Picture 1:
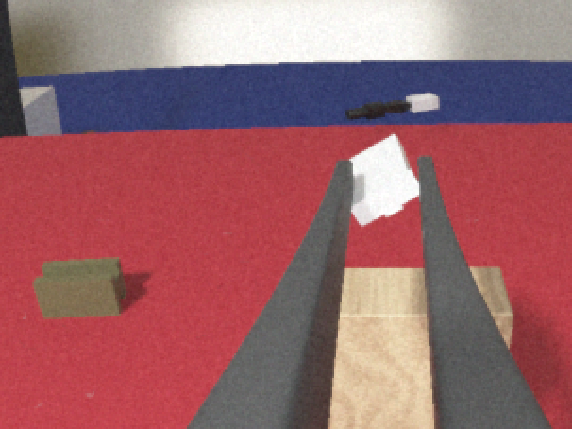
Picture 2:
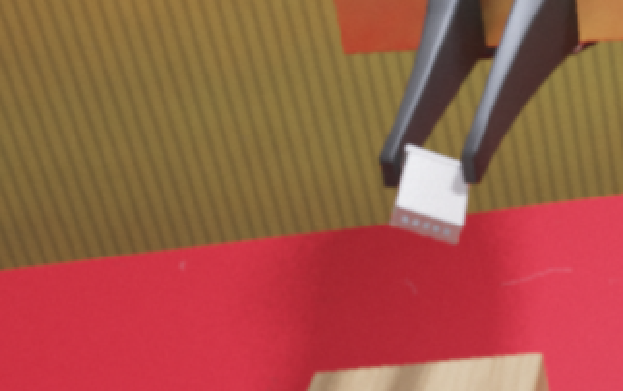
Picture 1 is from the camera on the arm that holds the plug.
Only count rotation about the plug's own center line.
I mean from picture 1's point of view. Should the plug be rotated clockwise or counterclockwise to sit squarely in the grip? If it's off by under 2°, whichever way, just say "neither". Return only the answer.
Clockwise
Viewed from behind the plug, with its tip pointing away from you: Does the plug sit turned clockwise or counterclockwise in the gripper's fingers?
Counterclockwise
